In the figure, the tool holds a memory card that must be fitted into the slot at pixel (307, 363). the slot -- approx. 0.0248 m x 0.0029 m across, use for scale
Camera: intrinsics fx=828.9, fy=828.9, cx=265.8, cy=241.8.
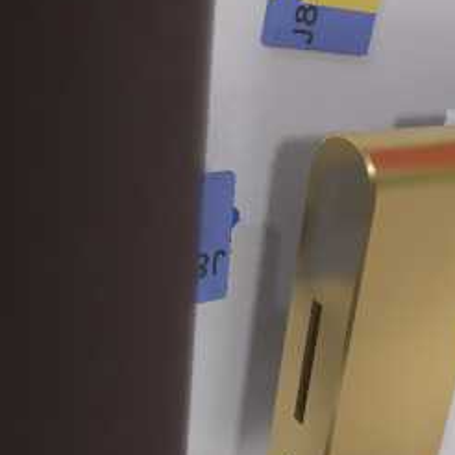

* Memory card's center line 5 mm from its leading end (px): [203, 239]
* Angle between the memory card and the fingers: 57.5 degrees
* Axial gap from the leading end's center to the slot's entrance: 9.1 mm
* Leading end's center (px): [228, 235]
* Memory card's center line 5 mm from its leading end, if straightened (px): [203, 238]
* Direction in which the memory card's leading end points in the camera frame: [0.84, -0.15, 0.52]

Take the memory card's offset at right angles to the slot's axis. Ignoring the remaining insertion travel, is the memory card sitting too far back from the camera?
Yes.
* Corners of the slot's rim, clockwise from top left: [312, 298], [322, 305], [302, 425], [293, 417]

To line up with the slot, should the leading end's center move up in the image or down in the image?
Down

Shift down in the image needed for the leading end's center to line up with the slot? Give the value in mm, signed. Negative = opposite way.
+24.9

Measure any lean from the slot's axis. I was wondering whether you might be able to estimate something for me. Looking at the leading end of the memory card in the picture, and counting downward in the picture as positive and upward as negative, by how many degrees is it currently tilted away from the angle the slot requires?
-1.9°

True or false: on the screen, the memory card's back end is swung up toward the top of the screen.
False

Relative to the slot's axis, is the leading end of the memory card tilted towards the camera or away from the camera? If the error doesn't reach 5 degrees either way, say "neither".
neither
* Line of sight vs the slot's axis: 56.5 degrees
